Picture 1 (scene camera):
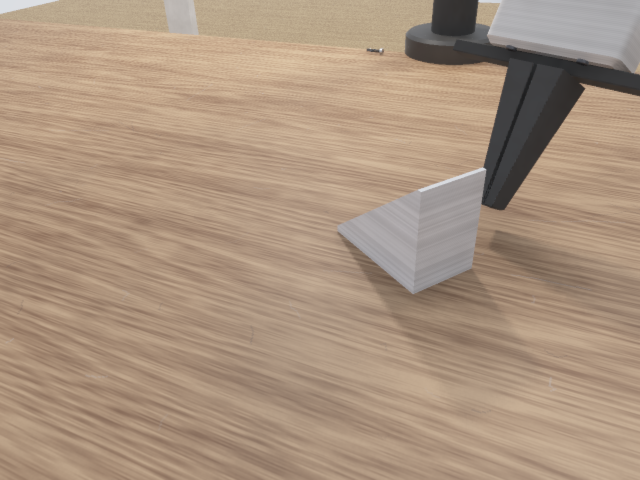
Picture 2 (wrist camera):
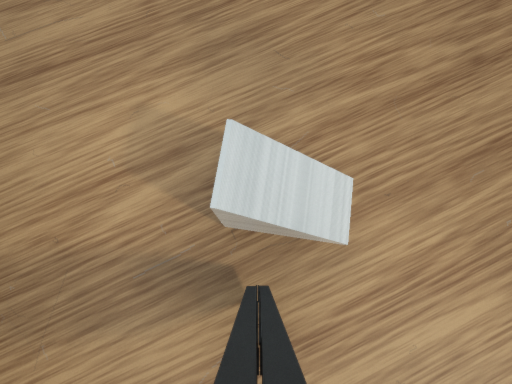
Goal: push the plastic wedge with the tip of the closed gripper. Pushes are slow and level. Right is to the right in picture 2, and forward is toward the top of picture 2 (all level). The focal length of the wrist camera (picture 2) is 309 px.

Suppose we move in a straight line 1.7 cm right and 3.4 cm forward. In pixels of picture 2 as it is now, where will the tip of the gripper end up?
(295, 219)

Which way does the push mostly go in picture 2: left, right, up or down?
up

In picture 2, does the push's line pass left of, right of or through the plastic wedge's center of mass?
Right of it

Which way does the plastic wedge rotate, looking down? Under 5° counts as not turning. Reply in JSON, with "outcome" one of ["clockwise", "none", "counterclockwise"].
{"outcome": "counterclockwise"}

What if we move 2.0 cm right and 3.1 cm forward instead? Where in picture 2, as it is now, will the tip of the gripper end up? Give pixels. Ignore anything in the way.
(301, 225)

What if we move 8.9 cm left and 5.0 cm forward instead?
(66, 186)

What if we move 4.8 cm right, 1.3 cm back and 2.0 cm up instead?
(392, 343)

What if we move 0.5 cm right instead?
(268, 298)

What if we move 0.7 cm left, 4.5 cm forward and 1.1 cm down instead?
(244, 200)
